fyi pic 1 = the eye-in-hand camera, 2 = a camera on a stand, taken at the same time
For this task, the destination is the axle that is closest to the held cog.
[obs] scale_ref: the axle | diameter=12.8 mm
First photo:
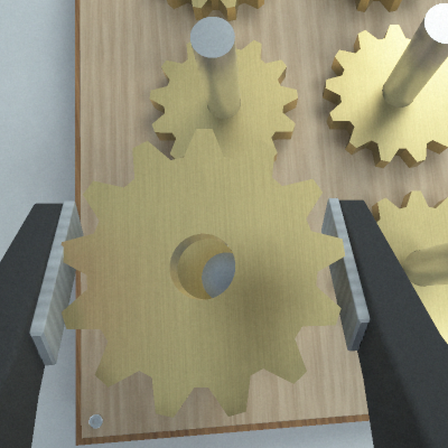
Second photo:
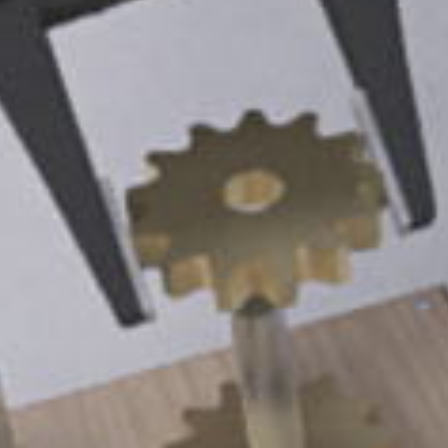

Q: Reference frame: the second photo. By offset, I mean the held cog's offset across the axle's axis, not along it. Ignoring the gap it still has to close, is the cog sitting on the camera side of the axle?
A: Yes
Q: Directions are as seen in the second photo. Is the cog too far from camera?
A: No
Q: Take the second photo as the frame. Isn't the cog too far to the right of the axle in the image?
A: Yes
